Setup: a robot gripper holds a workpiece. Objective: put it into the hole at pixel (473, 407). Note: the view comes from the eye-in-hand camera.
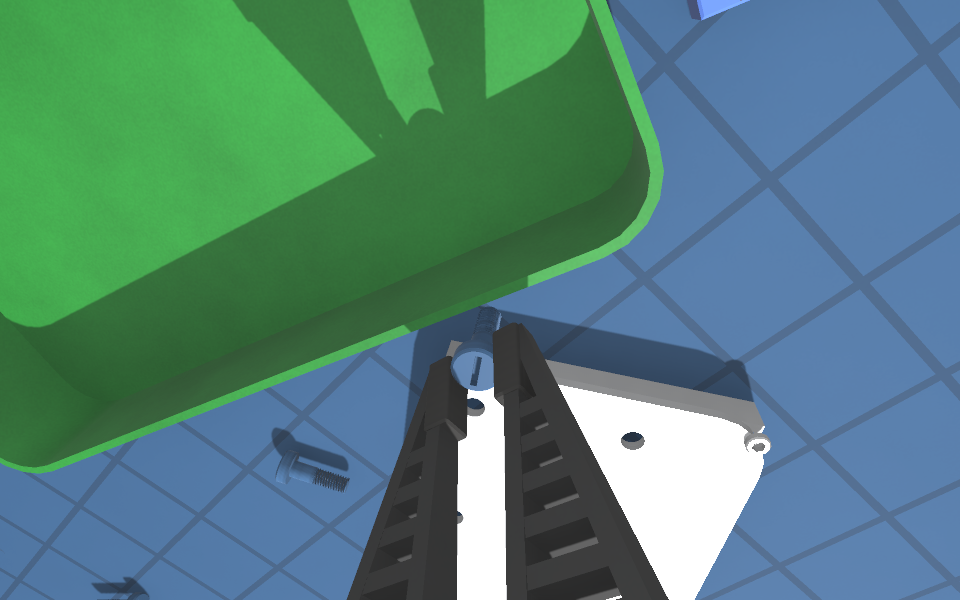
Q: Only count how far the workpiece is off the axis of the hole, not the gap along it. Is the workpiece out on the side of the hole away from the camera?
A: No
